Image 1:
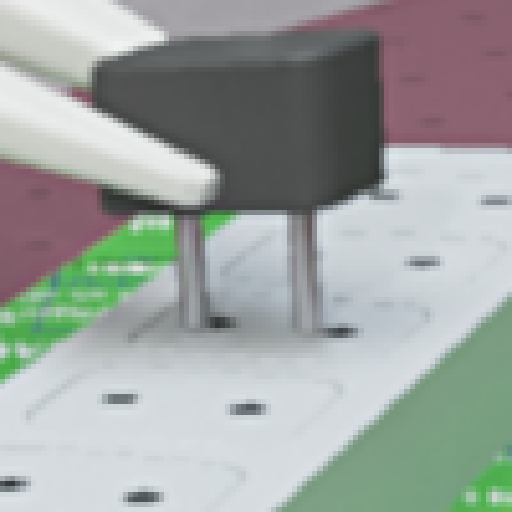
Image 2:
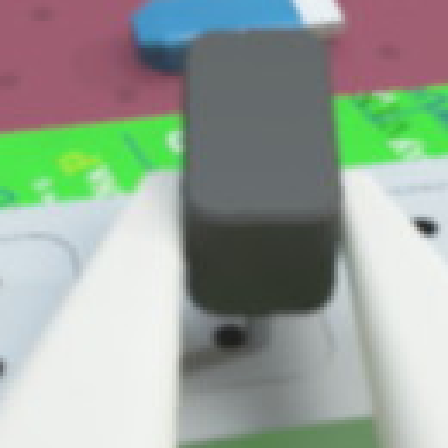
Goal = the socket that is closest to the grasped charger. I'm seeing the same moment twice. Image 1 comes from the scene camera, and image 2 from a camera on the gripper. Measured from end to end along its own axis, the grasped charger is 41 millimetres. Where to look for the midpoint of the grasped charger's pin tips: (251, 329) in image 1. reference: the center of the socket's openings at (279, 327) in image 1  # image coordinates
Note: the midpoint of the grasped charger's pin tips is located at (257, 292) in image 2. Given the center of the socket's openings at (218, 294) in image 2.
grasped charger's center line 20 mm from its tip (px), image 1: (242, 192)
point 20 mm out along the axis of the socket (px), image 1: (281, 193)
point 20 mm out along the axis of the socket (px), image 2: (219, 204)
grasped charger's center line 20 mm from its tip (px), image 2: (257, 211)
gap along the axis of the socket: 1 mm
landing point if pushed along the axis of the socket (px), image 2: (256, 298)
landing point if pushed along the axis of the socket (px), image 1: (251, 338)
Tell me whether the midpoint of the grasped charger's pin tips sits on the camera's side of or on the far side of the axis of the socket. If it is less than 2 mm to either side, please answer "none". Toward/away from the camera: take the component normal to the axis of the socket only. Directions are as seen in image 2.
none
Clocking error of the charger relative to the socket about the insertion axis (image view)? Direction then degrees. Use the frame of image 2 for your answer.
CW 10 deg
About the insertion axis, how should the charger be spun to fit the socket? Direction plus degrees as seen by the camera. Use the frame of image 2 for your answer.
CCW 10°
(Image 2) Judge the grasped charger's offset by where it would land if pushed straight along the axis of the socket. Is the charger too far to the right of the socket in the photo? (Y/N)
Y
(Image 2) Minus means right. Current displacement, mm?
-6 mm
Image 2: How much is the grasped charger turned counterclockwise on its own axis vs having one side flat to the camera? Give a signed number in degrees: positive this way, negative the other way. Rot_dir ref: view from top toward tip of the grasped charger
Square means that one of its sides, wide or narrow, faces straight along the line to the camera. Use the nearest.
2
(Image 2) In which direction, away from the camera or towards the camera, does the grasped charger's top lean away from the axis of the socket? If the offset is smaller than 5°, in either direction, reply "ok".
towards
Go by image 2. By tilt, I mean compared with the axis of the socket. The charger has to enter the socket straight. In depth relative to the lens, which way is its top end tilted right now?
Toward the lens
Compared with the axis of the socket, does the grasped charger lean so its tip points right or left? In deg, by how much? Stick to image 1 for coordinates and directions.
5° right
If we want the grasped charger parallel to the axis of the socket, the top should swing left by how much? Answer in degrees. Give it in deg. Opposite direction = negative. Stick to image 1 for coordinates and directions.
-5
